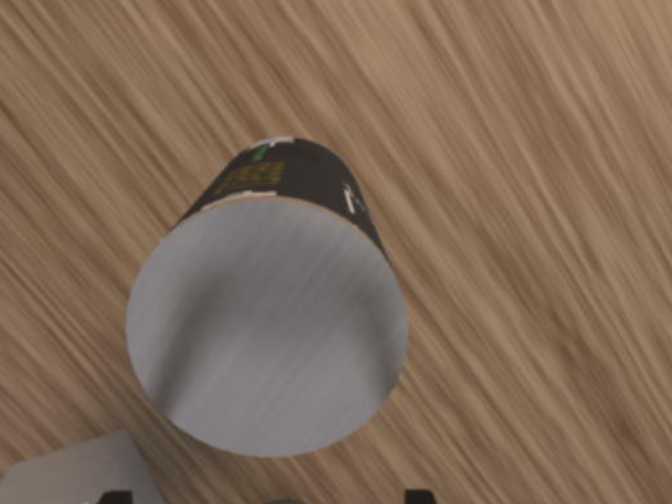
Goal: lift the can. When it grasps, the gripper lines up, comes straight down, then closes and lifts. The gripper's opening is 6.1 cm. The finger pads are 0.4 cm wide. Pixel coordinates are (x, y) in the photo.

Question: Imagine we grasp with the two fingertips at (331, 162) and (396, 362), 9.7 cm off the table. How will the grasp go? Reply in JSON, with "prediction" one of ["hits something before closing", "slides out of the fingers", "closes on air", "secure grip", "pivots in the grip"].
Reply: {"prediction": "slides out of the fingers"}
